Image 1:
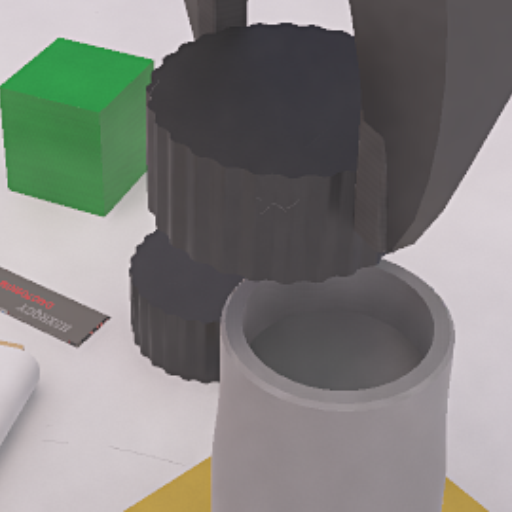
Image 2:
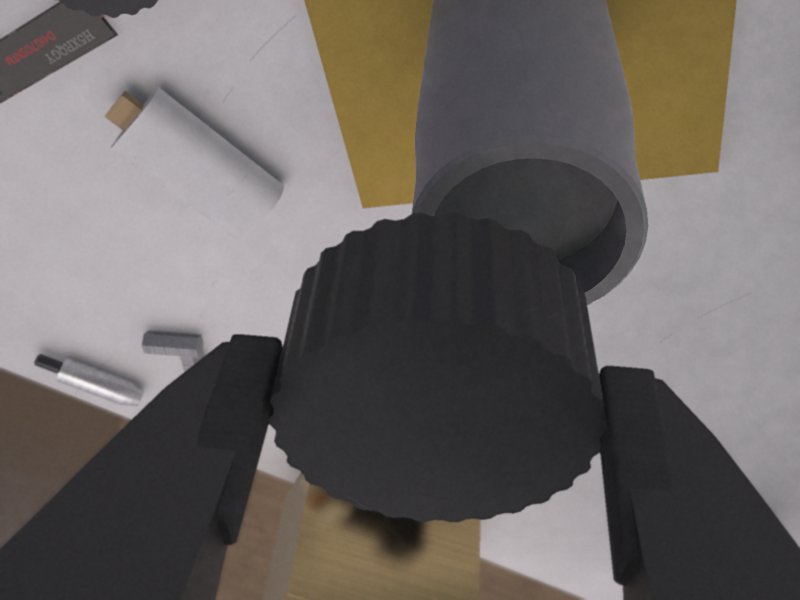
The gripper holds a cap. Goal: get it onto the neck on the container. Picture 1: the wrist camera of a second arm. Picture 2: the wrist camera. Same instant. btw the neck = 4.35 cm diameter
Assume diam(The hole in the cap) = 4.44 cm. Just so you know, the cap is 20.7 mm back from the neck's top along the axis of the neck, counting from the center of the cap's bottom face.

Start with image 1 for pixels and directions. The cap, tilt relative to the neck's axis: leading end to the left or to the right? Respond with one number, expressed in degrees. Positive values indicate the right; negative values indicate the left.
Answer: -1
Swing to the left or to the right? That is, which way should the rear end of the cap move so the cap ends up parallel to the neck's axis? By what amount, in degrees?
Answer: 1° left
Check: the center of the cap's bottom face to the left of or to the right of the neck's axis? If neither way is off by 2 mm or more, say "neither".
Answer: Left
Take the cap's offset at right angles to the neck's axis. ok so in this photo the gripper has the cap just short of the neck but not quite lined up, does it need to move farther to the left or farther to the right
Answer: farther to the right
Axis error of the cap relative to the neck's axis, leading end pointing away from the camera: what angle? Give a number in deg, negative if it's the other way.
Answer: 1
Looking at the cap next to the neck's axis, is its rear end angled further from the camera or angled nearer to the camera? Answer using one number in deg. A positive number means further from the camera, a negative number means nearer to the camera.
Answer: -1
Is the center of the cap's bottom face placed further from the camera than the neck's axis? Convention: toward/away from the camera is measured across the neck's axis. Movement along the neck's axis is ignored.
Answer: Yes
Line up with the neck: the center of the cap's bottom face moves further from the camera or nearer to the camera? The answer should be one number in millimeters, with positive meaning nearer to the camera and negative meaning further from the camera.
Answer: 10.5
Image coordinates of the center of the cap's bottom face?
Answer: [283, 193]
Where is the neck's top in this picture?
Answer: [338, 321]
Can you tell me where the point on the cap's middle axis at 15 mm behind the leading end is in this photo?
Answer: [287, 126]
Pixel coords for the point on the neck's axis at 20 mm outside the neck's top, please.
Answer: [343, 234]
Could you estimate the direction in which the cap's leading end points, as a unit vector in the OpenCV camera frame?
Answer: [-0.06, 0.86, 0.51]
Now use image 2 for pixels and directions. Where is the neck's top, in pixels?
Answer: [526, 239]
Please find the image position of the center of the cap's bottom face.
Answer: [438, 329]
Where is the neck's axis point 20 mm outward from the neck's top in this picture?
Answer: [529, 316]
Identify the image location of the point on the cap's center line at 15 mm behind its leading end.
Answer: [436, 398]
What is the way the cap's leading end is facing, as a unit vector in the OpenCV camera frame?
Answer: [0.06, -0.69, 0.72]
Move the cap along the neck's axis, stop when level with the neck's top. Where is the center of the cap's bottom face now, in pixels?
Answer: [444, 250]
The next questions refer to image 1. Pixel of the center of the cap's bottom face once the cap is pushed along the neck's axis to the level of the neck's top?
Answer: [280, 281]
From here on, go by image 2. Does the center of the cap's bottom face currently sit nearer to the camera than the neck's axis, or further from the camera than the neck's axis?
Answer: Further
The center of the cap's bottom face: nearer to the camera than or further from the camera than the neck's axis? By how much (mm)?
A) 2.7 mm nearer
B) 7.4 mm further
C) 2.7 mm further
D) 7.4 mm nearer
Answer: C
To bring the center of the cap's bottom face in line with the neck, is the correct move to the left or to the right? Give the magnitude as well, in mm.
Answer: 15.2 mm right
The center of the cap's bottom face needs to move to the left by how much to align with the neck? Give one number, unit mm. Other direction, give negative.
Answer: -15.2
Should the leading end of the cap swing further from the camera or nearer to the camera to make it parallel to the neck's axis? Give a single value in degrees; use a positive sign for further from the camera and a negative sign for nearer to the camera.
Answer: 0
